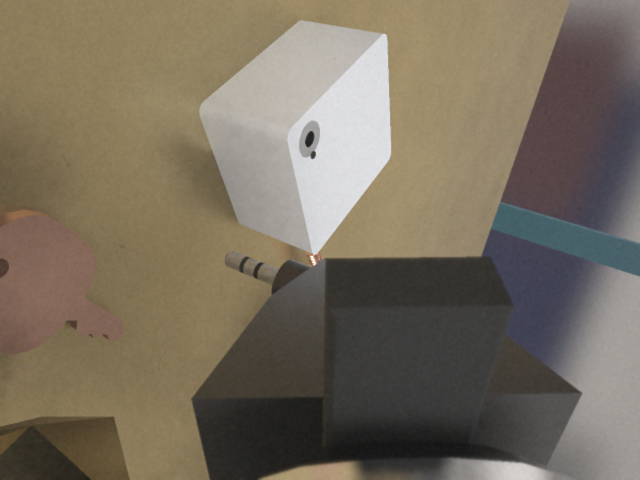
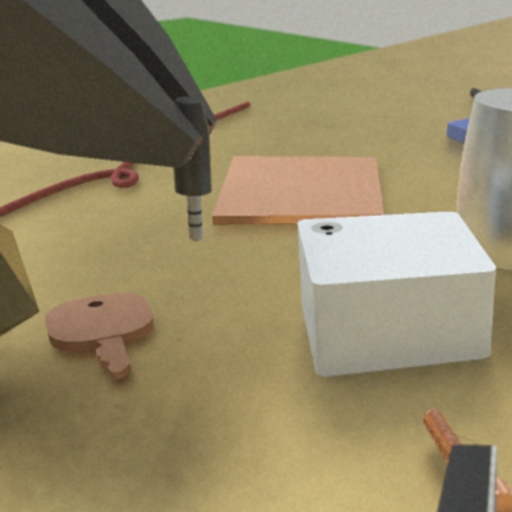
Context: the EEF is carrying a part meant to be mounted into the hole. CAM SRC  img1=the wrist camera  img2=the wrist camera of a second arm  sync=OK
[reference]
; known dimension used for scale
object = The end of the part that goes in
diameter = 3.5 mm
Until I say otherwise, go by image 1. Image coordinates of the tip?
[228, 258]

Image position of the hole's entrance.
[309, 139]

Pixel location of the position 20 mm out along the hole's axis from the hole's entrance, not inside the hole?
[385, 161]

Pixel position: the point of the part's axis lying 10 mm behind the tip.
[267, 274]

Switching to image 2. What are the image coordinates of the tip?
[196, 239]

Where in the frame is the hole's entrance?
[327, 227]

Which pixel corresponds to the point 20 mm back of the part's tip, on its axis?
[192, 168]

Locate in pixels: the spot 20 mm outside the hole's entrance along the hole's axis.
[324, 160]

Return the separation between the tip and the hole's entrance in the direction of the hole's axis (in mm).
1.1

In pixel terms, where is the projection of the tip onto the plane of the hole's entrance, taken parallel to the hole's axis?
[196, 243]

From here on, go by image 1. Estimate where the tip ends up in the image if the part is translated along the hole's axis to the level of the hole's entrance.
[224, 256]

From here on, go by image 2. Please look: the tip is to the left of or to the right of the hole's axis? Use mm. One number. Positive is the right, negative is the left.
-34.7

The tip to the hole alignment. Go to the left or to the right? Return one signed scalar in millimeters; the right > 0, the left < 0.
34.7

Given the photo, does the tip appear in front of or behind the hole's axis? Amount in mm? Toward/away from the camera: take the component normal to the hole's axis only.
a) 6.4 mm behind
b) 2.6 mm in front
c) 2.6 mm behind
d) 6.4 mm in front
d

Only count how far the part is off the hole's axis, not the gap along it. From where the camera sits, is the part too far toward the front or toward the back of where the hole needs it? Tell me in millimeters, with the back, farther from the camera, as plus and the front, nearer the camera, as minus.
-6.4 mm

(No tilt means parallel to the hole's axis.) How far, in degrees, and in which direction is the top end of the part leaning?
3° to the right

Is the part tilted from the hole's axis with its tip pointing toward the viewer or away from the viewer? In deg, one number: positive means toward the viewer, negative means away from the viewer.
-1

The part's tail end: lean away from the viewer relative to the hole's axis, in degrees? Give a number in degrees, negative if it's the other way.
-1
